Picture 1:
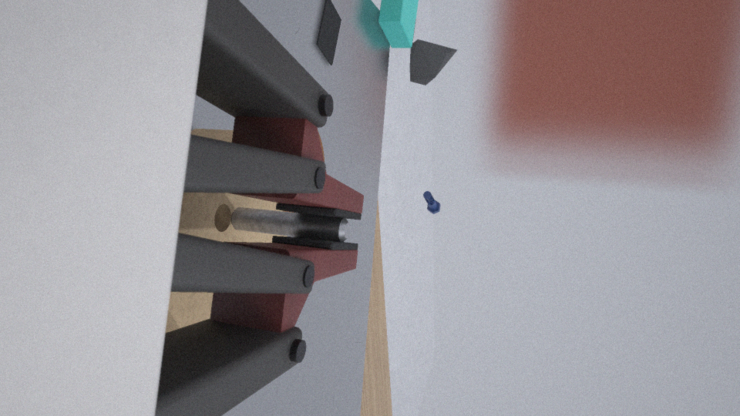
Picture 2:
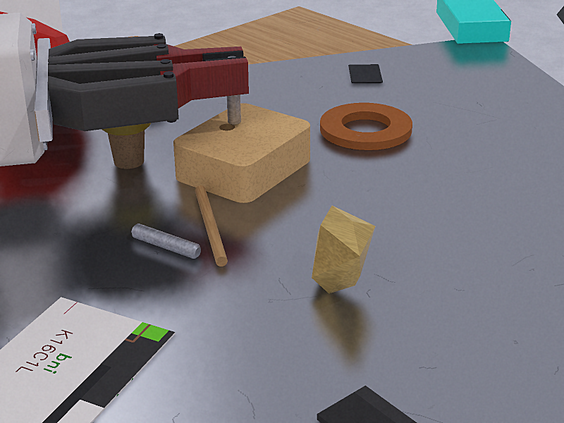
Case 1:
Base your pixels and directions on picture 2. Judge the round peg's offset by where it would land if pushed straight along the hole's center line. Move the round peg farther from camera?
No

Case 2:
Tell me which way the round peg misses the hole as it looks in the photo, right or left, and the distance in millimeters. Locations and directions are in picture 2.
Right, 3.8 millimeters

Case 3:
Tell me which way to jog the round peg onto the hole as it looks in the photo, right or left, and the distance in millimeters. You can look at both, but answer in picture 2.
Left, 3.8 millimeters
